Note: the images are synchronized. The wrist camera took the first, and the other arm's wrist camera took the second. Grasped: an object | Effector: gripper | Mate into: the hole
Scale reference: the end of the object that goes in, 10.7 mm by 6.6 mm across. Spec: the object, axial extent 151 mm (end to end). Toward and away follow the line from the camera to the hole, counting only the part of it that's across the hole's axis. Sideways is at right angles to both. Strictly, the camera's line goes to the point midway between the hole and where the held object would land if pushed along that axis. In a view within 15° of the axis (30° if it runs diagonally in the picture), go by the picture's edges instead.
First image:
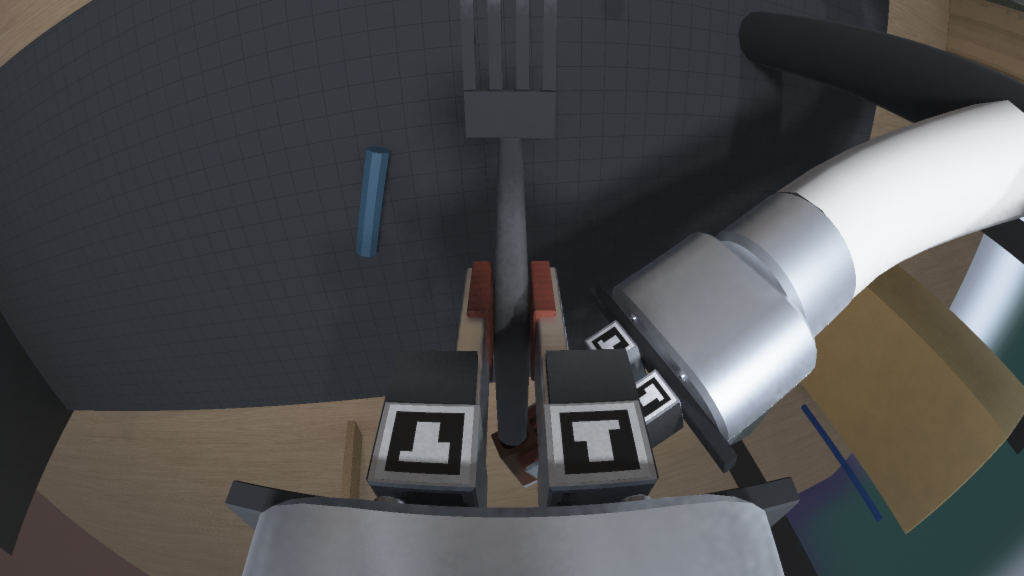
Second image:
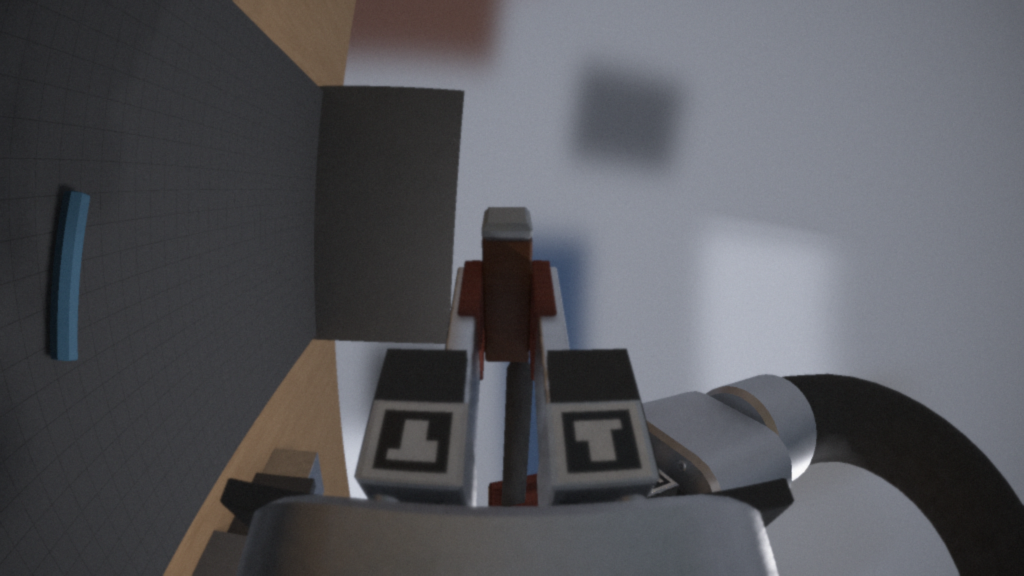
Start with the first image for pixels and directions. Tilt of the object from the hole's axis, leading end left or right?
left
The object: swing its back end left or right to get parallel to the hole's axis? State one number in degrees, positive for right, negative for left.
-16.7
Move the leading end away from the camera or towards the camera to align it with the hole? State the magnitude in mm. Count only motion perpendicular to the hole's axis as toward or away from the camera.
away, 4 mm
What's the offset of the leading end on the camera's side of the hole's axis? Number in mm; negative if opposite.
4
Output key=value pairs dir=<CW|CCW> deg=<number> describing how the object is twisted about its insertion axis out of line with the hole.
dir=CW deg=25.6
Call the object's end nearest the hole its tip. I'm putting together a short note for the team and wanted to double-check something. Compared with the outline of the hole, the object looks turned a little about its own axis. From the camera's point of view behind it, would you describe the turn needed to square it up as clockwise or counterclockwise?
Counterclockwise
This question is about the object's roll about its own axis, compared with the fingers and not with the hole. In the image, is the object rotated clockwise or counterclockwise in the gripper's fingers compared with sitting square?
clockwise
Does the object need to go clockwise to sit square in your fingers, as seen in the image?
No
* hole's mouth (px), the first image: [514, 438]
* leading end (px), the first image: [512, 441]
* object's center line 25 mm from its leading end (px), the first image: [512, 401]
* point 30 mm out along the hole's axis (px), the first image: [491, 402]
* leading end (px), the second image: [520, 359]
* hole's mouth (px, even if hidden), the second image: [507, 345]
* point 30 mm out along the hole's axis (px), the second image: [507, 415]
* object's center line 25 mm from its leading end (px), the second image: [516, 429]
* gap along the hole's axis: 6 mm
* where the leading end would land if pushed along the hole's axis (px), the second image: [520, 343]
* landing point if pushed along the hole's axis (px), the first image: [516, 447]
